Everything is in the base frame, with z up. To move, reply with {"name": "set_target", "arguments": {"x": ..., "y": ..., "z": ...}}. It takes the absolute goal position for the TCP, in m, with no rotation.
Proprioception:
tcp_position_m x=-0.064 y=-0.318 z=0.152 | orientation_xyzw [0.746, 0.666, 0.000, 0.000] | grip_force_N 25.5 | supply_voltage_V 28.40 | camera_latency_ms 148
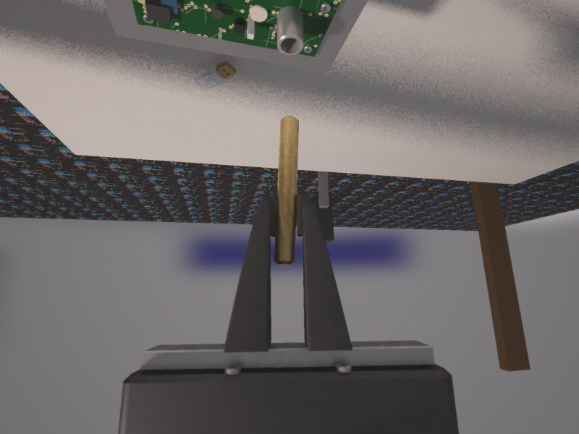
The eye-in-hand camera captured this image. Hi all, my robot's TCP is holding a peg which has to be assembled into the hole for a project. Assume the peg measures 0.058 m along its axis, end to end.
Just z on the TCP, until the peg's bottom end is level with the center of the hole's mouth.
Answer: {"name": "set_target", "arguments": {"x": -0.064, "y": -0.318, "z": 0.117}}
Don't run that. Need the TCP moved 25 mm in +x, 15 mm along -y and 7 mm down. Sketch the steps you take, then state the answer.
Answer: Now at x=-0.064 y=-0.318 z=0.152
Move by x=0.025 y=-0.015 z=-0.007
x: -0.064 + 0.025 = -0.039
y: -0.318 - 0.015 = -0.333
z: 0.152 - 0.007 = 0.145
=> {"name": "set_target", "arguments": {"x": -0.039, "y": -0.333, "z": 0.145}}
